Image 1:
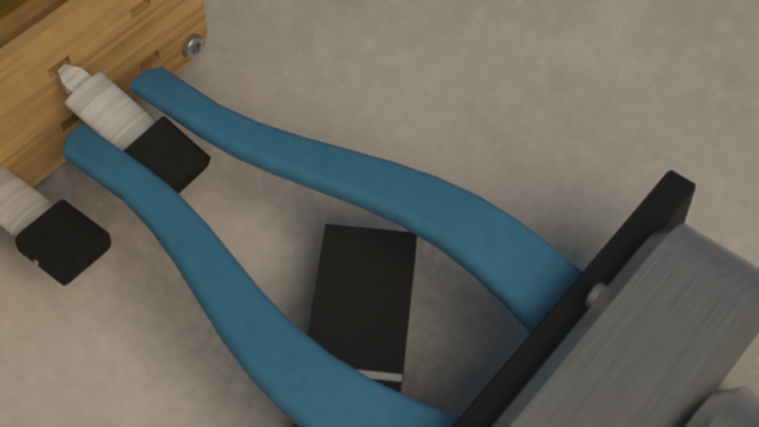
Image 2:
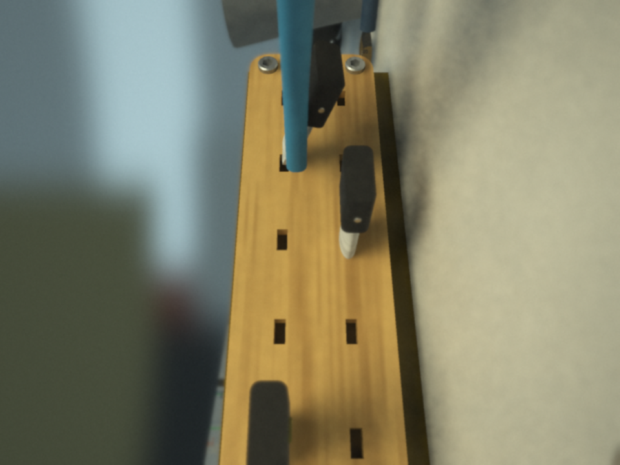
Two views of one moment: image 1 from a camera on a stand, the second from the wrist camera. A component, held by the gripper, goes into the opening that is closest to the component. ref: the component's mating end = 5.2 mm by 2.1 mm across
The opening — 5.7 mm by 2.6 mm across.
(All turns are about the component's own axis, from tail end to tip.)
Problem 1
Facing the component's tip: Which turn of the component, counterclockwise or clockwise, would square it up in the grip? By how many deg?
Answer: 0 degrees
